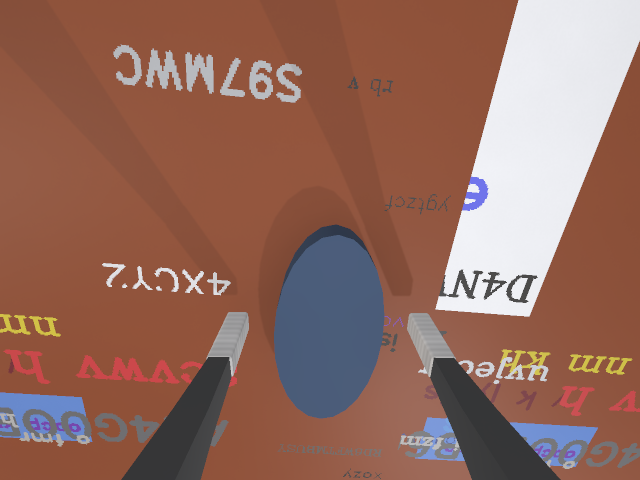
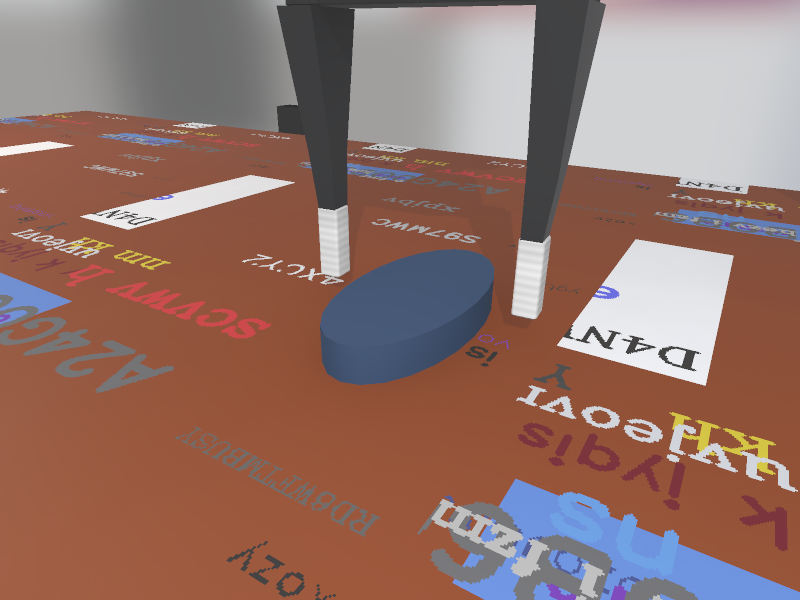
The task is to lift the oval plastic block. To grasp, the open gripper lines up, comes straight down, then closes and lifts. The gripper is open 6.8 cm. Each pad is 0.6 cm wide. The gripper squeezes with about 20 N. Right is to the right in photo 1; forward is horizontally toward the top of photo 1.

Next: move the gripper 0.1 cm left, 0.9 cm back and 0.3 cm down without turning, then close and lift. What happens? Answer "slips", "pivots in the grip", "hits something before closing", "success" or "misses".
success

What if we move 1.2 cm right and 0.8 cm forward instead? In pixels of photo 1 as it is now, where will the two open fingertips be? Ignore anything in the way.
(276, 304) and (438, 305)
